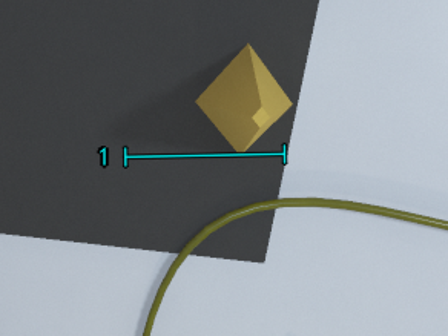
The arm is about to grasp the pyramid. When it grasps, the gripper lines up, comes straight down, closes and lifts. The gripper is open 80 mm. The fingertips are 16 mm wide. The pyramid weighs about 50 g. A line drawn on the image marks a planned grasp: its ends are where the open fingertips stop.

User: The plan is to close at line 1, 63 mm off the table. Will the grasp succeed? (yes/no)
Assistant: no
